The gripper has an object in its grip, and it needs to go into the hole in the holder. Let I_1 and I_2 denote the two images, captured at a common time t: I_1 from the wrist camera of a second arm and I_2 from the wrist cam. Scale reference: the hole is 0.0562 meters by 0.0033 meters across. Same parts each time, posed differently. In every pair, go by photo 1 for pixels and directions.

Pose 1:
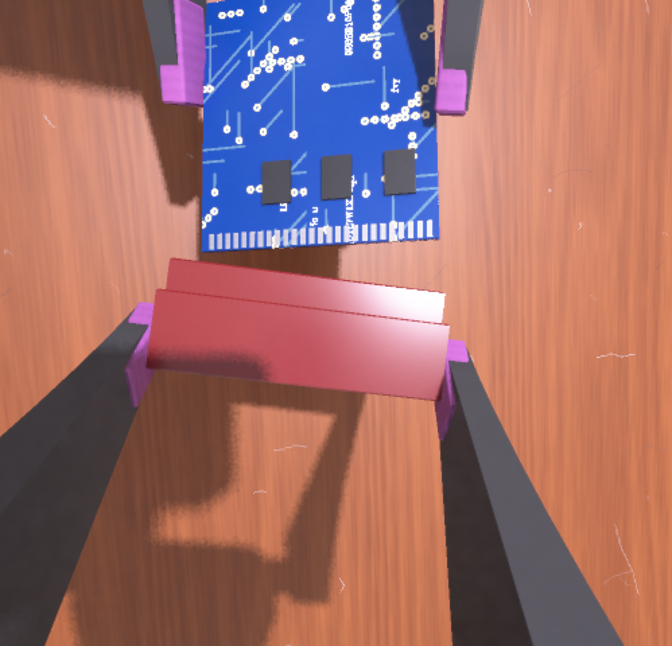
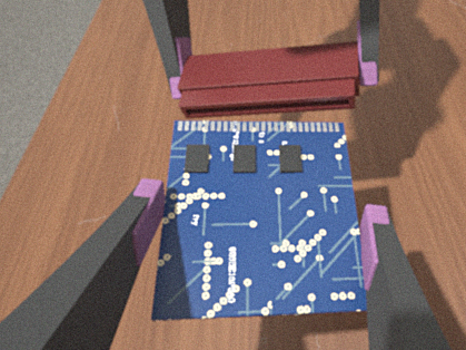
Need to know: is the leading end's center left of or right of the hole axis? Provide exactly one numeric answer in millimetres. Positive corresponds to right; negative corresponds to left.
0.4
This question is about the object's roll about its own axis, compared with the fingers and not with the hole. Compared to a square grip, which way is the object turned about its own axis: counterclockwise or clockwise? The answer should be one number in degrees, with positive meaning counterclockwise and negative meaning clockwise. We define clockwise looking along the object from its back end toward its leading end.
-0.1
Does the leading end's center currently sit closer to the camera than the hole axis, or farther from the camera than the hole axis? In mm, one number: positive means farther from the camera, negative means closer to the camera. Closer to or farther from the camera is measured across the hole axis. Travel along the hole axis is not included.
-0.6
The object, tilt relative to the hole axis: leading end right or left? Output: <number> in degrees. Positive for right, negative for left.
7.1
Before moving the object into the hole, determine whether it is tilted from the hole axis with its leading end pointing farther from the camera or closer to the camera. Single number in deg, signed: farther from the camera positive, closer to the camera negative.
-3.6
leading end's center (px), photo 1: (315, 246)
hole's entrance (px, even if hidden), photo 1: (310, 276)
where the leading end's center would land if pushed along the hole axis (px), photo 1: (312, 276)

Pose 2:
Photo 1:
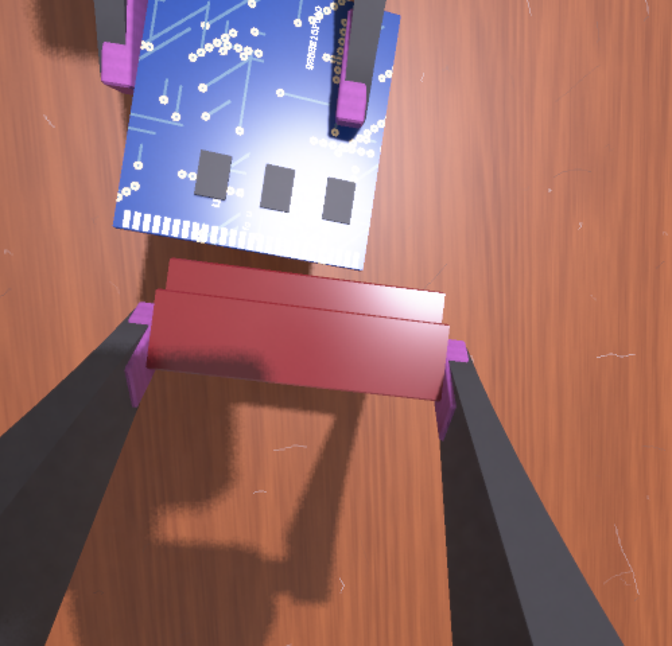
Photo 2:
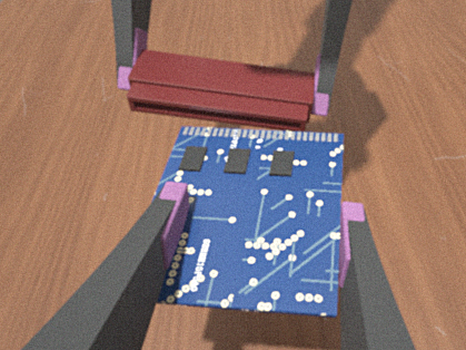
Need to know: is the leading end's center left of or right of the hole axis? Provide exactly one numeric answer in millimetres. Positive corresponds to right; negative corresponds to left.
-15.3
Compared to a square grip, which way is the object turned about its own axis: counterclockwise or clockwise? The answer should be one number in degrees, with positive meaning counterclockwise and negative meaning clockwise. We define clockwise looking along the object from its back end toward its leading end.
7.5
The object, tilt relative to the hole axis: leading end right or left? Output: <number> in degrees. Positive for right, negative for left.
-1.5
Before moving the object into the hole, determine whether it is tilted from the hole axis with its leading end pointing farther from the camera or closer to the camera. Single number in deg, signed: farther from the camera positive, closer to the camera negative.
0.9
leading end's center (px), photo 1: (243, 250)
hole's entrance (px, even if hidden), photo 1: (310, 276)
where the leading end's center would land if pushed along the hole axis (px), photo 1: (241, 268)

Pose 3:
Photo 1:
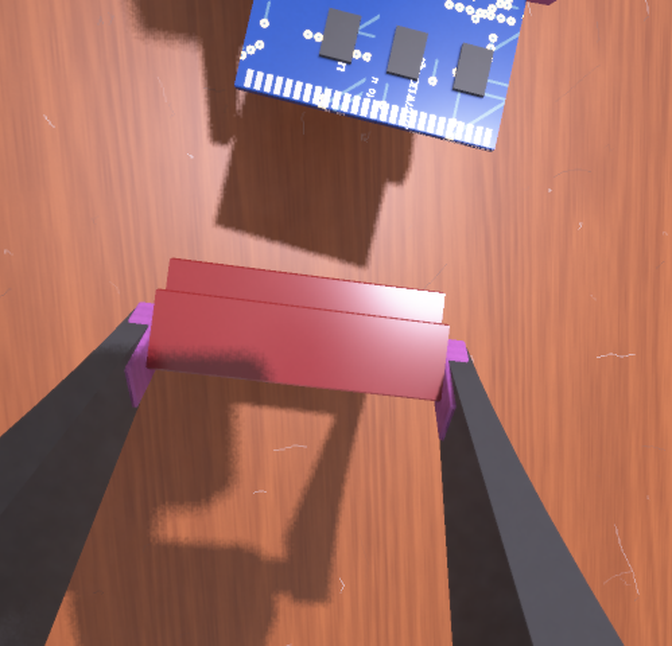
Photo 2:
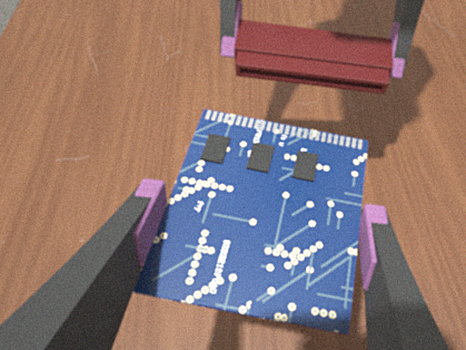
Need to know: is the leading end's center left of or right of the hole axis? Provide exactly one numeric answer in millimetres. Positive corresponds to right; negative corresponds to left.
7.8
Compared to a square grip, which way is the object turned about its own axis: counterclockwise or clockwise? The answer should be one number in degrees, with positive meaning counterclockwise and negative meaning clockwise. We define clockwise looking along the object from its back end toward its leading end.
0.0
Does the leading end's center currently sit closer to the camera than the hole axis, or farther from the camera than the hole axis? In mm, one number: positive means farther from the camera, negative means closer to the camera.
-10.7
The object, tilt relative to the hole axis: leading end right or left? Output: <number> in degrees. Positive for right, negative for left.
-5.5
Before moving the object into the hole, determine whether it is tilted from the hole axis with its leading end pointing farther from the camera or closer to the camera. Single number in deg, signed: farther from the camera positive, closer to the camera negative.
0.5
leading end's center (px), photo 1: (366, 120)
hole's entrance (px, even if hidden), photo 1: (310, 276)
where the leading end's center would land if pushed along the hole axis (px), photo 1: (347, 275)
